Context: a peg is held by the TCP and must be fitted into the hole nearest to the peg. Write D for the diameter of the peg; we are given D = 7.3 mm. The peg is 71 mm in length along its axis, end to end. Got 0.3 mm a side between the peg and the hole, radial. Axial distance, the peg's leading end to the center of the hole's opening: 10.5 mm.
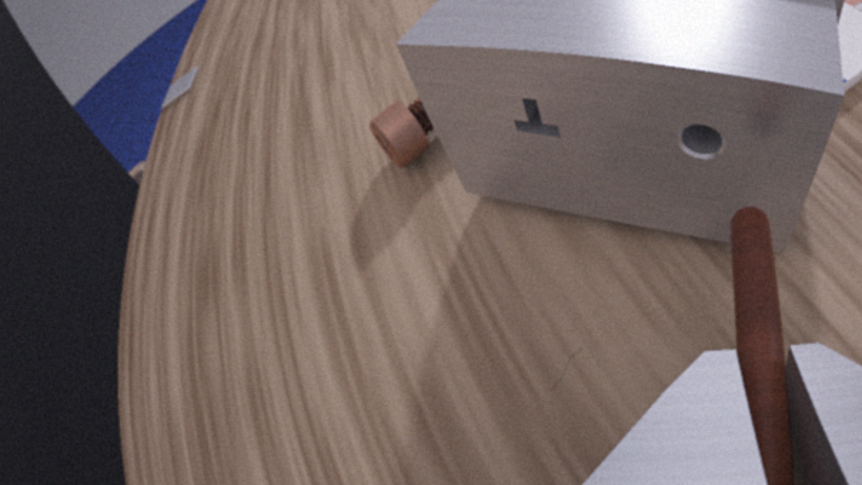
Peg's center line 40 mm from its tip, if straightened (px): (709, 435)

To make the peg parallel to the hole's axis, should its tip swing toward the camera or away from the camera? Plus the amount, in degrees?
Toward, 4°
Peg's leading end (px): (748, 210)
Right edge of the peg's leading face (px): (757, 210)

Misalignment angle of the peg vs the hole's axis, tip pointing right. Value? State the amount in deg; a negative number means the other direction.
-11
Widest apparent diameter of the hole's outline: 42 px
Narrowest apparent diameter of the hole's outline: 29 px
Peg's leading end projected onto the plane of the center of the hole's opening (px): (754, 167)

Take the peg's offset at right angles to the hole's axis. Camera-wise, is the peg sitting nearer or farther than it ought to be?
farther

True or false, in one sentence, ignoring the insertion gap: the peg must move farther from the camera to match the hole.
False, it must not move farther from the camera.
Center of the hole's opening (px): (701, 142)
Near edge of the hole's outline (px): (702, 127)
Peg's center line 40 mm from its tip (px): (765, 436)

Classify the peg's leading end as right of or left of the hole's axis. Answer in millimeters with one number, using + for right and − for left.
11

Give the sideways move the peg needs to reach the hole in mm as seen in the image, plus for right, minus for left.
-11 mm
